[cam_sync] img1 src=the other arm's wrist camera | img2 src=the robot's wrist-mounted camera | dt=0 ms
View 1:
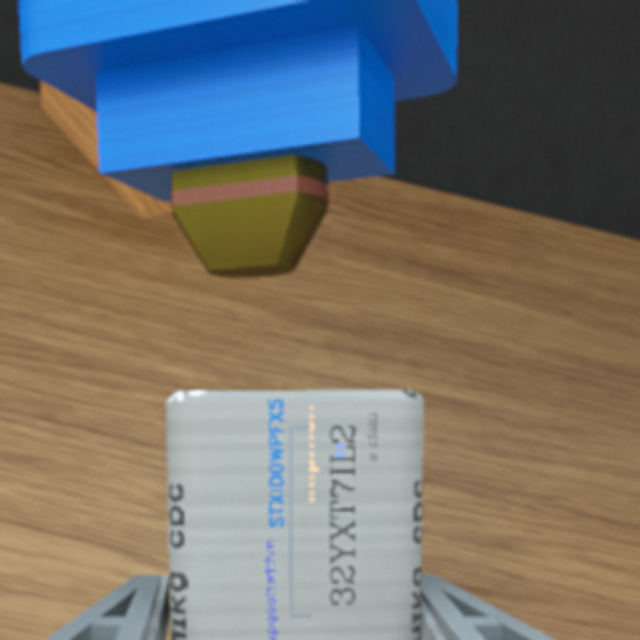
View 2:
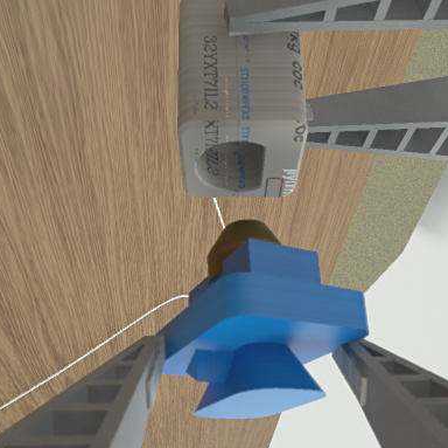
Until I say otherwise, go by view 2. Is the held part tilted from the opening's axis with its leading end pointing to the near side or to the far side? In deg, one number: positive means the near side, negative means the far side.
1
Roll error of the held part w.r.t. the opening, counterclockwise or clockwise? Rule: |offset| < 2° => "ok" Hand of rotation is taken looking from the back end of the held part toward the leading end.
Clockwise
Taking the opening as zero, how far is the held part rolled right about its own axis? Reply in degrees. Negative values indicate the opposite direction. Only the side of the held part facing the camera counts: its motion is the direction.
26
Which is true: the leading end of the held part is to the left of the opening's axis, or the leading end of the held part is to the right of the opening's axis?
Right
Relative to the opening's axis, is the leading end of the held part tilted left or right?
Left
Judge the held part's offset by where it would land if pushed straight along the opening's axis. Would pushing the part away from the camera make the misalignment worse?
Yes
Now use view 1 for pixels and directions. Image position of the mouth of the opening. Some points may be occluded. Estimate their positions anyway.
x=273, y=398
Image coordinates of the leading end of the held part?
x=251, y=271
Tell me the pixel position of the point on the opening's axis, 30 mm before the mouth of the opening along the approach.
x=272, y=205
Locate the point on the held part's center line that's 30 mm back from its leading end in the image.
x=247, y=66
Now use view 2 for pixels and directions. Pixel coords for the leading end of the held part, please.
x=245, y=230
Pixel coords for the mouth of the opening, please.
x=237, y=168
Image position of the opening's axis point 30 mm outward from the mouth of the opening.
x=239, y=256
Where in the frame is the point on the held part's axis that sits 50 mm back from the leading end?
x=255, y=390
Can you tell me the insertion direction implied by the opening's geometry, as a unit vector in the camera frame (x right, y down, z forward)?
[-0.02, -0.95, 0.31]
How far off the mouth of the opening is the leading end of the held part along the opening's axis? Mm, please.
20 mm
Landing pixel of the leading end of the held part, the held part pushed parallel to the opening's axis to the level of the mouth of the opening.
x=243, y=175
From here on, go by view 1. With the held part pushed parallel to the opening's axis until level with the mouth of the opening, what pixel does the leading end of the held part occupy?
x=252, y=397
